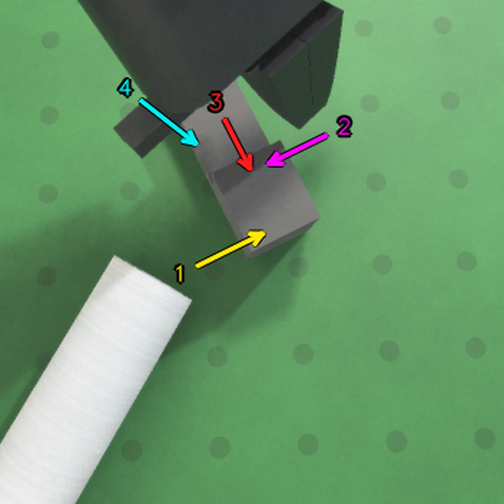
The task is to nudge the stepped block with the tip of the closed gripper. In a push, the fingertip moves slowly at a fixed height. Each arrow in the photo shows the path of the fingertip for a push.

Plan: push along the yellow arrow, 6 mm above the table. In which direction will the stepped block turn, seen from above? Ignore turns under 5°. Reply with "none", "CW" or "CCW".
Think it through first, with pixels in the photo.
The push goes from (197, 265) to (262, 233).
In the photo, it goes mostly right.
The center of mass is at (247, 176). Projected to the push's height, it's at (246, 181).
The push's line passes below the center of mass.
Pushing right, below the center of mass, turns it counterclockwise.
Answer: CCW
